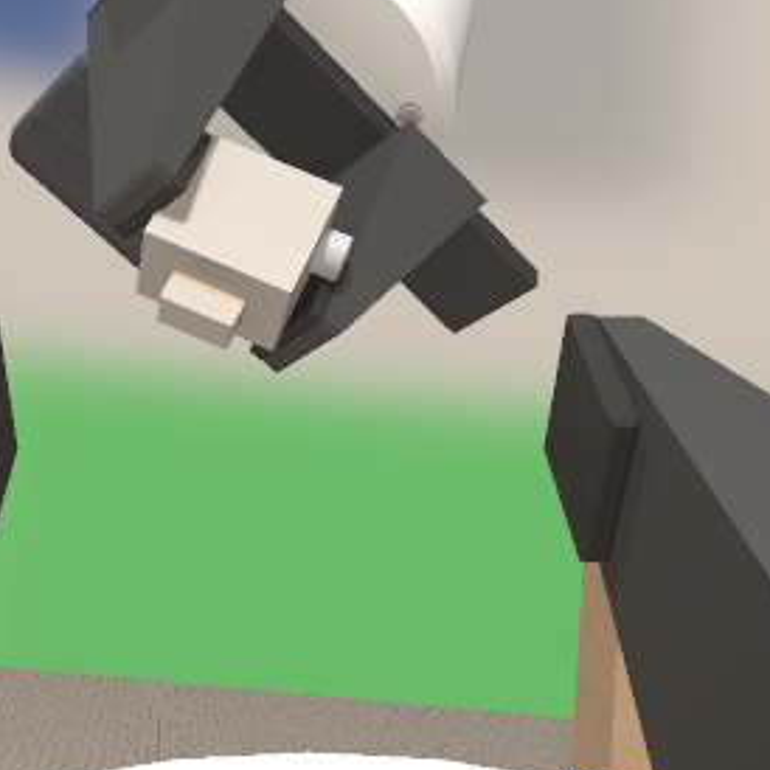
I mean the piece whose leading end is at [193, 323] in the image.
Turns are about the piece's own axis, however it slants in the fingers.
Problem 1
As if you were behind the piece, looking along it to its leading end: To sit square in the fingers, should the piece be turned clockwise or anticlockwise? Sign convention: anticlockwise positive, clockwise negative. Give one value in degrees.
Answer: 30
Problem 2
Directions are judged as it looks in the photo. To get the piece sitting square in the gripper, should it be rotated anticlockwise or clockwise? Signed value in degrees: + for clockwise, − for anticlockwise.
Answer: 30
